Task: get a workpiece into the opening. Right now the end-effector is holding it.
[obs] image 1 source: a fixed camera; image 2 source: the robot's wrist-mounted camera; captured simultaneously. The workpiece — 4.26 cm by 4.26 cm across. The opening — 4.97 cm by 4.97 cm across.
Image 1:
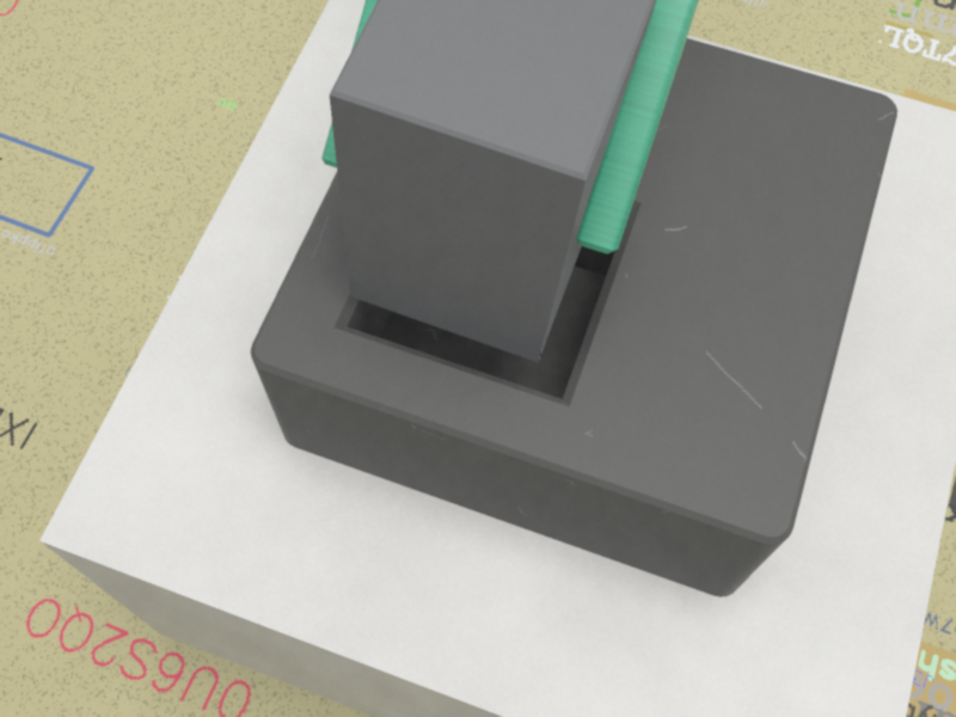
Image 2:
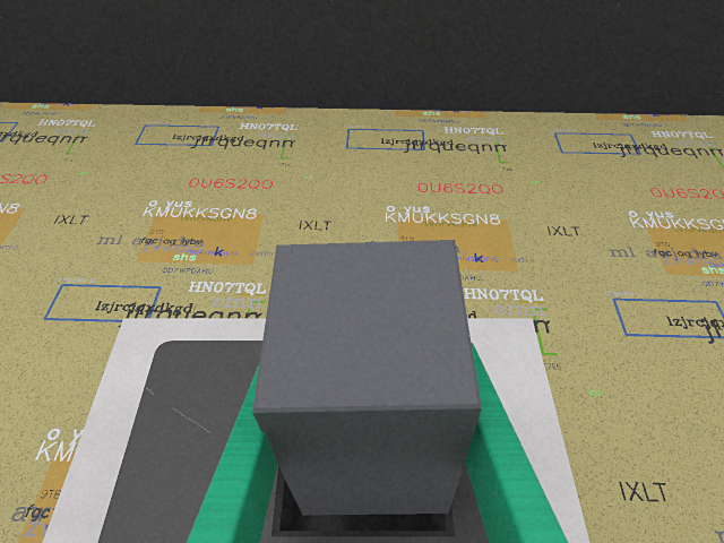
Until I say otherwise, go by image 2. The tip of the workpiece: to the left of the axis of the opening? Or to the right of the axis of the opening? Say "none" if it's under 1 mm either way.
Right

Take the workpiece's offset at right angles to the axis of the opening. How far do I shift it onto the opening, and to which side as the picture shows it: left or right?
3.6 mm to the left

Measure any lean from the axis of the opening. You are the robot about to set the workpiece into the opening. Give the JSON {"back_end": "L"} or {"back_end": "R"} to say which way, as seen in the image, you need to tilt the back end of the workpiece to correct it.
{"back_end": "R"}

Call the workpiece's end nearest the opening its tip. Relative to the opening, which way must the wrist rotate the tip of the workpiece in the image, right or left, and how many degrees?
Left, 3 degrees

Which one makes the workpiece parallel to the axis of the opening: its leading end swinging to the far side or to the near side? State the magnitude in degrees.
0°
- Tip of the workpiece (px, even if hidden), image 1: (477, 248)
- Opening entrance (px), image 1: (491, 263)
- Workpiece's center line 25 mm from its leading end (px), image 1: (484, 188)
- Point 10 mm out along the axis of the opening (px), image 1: (492, 240)
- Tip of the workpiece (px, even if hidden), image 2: (374, 443)
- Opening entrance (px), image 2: (362, 446)
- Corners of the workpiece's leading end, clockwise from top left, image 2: (313, 385), (433, 383), (445, 511), (305, 513)
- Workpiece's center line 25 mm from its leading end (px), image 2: (371, 409)
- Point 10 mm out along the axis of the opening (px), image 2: (362, 434)
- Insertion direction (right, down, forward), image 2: [0.00, 0.64, 0.77]
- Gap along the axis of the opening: 3.6 mm
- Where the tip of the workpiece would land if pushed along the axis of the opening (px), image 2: (374, 447)
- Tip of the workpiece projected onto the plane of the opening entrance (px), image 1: (477, 256)
